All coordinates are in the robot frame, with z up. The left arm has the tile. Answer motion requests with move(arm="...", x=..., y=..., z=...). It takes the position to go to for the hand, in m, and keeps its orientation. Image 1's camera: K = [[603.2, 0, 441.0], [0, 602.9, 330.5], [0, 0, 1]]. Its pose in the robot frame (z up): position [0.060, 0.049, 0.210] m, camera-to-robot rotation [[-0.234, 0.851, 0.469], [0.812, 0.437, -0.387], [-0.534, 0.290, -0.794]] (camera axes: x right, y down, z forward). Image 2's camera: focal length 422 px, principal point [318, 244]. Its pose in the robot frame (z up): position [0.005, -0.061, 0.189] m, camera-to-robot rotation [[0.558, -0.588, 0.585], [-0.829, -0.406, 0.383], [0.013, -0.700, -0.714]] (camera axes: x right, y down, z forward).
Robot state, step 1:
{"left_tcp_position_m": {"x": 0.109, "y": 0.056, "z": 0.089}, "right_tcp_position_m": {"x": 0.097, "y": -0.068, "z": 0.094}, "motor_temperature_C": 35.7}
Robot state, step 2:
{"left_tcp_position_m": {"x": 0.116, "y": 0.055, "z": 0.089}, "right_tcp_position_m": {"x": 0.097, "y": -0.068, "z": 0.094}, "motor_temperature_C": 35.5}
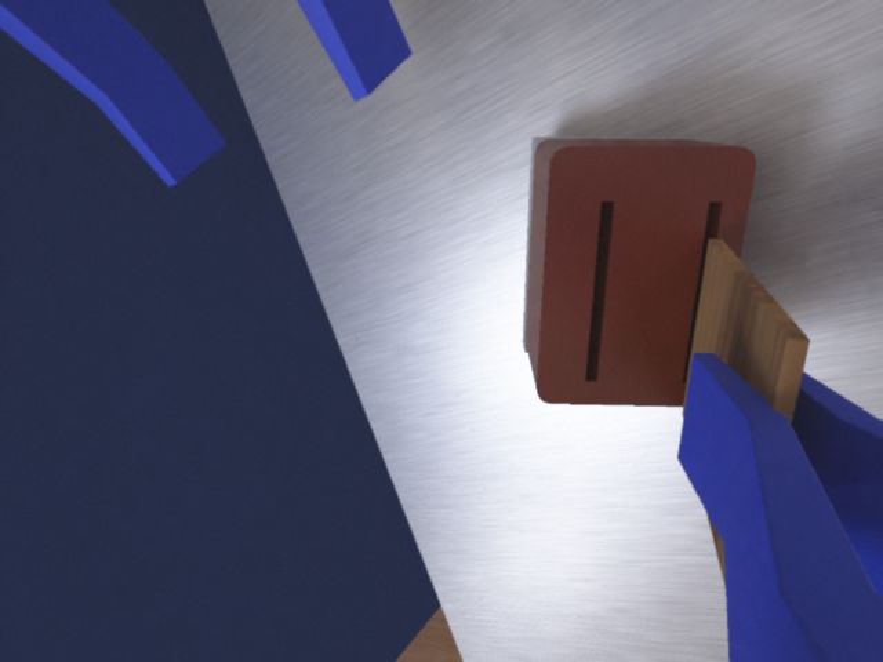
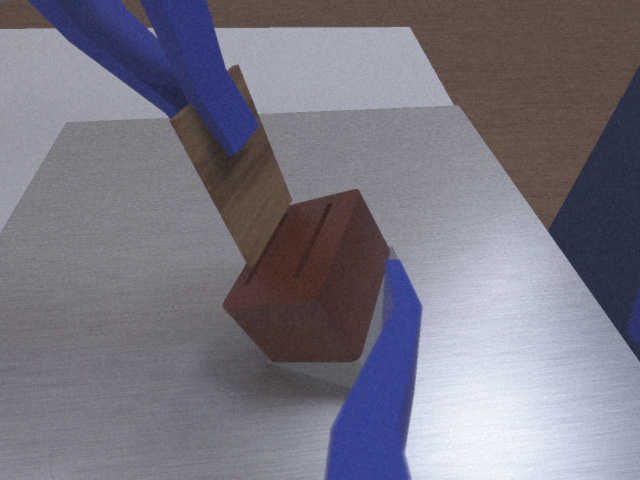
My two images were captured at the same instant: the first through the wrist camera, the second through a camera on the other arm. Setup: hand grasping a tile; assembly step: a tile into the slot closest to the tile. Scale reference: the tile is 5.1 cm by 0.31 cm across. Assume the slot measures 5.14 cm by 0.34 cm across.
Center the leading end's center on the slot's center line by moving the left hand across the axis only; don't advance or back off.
move(arm="left", x=0.108, y=0.052, z=0.089)
